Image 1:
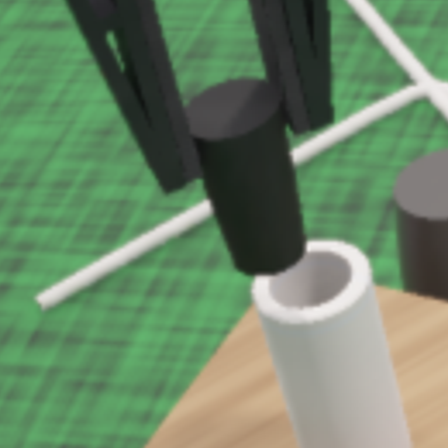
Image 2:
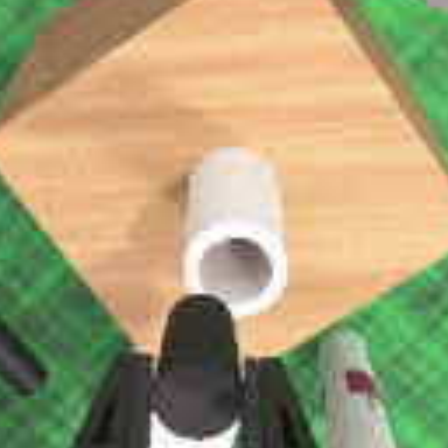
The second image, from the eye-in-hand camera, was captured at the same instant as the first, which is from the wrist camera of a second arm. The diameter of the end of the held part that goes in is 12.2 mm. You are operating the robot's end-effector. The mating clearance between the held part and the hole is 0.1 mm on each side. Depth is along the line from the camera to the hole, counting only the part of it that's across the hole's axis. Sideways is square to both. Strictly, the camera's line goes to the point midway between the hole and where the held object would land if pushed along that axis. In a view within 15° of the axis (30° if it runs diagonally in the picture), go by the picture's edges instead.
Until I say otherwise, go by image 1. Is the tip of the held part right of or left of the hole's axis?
Left
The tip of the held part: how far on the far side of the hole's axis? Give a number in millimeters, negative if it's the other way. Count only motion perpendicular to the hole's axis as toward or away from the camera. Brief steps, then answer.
Image 1: leading end at [269, 251], hole at [310, 279]
Image 2: leading end at [200, 323], hole at [235, 271]
Let g be the gap along the axis, d the offset away from image 1's camera, and s the offset to the right in image 1
s ≈ -4.5 mm
In image 1 it looks 5.2 mm out along the axis: 0.76 g + 0.65 d + 0.01 s = 5.2
In image 2 it looks 8.2 mm out along the axis: 0.42 g - 0.87 d + 0.24 s = 8.2
Solving: g = 11.3 mm, d = -5.2 mm
=> -5.2
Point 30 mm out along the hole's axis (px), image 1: [267, 111]
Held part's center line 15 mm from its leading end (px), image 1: [245, 165]
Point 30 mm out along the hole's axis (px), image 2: [237, 358]
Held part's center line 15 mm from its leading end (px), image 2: [198, 369]
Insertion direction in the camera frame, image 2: [0.01, -0.33, 0.95]
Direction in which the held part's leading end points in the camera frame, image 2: [0.01, -0.32, 0.95]
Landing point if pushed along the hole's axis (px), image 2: [201, 292]
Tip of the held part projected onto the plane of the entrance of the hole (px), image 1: [286, 311]
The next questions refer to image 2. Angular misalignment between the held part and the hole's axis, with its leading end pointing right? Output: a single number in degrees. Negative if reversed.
0
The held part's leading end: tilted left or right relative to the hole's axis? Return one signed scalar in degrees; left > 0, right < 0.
0
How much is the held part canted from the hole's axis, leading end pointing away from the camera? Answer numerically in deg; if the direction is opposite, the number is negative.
0
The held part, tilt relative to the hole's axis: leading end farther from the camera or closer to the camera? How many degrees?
0°
